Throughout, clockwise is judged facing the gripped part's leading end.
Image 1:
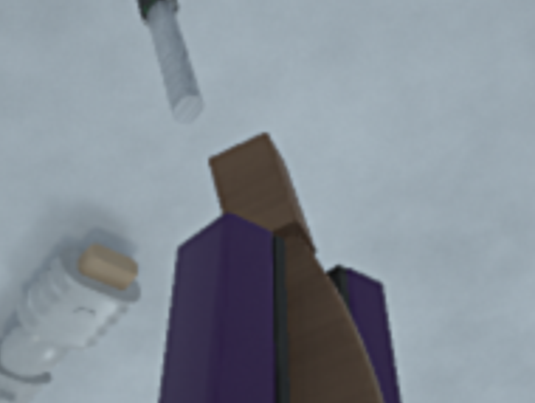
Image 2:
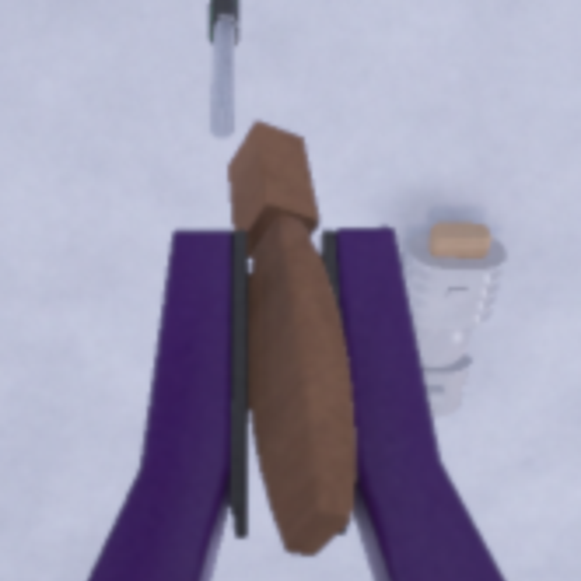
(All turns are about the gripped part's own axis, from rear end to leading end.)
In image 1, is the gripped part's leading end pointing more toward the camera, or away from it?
Away
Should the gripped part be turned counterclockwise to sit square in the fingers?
No
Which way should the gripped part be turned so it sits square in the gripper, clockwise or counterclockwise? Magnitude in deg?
28 degrees clockwise
